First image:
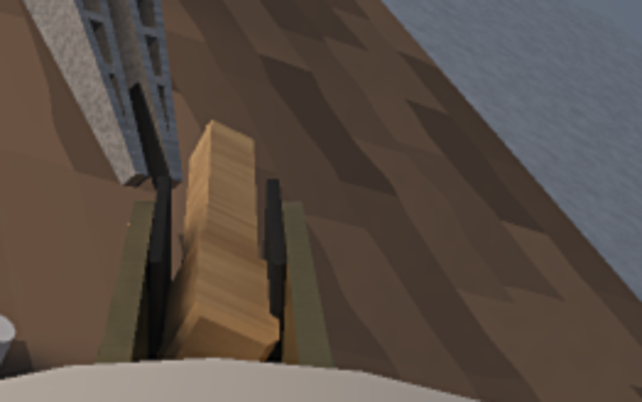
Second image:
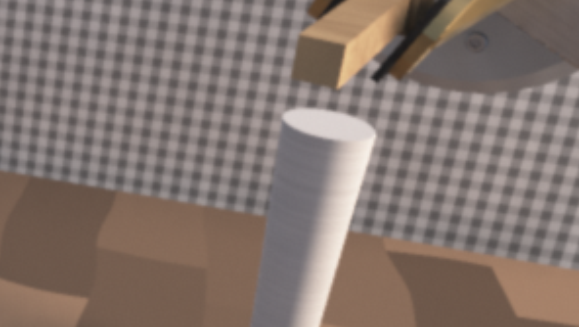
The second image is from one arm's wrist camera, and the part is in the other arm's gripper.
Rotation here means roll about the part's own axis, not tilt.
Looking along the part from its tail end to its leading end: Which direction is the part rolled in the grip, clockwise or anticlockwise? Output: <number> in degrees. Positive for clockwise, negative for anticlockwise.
26
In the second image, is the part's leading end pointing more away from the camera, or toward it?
toward
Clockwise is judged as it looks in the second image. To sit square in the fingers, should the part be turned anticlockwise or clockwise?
clockwise
